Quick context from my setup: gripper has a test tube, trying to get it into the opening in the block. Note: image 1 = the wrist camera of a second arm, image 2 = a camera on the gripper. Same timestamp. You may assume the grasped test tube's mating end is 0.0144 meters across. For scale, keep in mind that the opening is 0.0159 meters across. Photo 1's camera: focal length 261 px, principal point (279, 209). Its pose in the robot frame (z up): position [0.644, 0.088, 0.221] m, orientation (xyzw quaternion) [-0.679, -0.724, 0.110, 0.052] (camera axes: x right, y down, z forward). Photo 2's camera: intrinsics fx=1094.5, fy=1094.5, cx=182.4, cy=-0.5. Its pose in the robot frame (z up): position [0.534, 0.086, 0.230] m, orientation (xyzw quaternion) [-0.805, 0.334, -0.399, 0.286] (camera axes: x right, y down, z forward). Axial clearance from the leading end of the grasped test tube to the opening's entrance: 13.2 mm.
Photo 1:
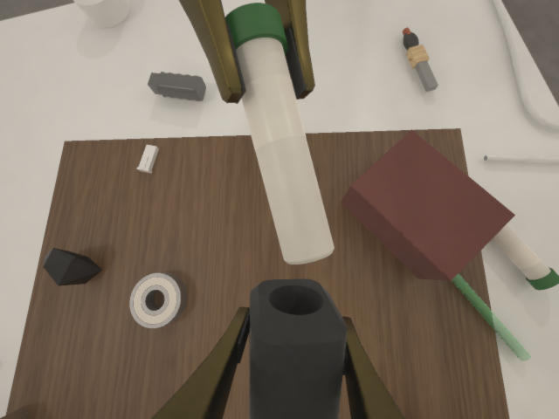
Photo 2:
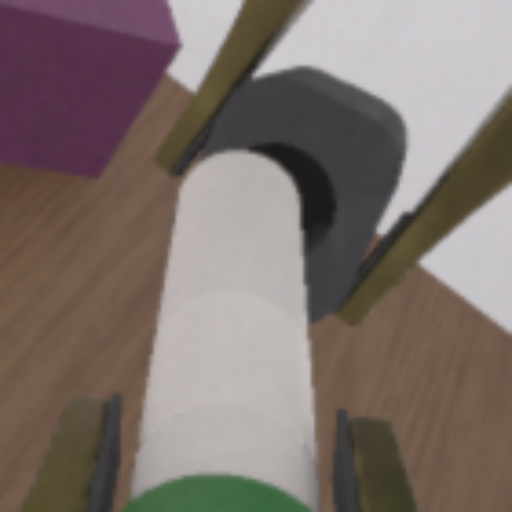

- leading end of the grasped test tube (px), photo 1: (309, 256)
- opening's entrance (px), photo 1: (296, 298)
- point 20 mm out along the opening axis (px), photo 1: (299, 232)
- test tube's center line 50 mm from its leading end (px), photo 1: (264, 81)
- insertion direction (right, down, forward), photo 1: [-0.03, 0.98, 0.21]
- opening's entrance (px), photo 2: (275, 203)
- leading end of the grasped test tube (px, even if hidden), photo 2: (238, 203)
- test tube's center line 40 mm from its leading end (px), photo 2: (228, 417)
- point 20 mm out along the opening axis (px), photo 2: (250, 230)
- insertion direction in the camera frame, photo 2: [0.22, 0.03, 0.97]
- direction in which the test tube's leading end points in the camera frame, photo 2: [0.07, -0.28, 0.96]
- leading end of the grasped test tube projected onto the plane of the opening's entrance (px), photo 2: (256, 187)
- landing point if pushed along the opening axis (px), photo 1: (307, 299)
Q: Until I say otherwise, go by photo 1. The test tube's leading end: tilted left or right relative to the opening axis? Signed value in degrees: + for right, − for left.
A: 18
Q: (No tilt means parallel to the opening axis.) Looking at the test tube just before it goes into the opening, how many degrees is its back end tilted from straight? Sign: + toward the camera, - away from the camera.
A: -9°
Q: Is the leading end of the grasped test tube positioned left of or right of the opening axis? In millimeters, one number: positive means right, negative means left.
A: 3.2
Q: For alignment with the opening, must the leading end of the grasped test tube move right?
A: no
